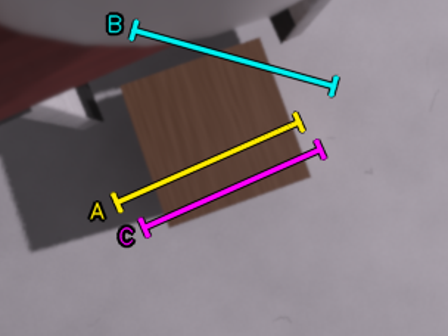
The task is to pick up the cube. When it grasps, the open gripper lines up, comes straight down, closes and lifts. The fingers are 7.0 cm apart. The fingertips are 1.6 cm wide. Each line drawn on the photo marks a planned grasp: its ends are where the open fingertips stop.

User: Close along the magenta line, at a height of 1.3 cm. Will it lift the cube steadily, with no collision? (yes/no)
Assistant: yes
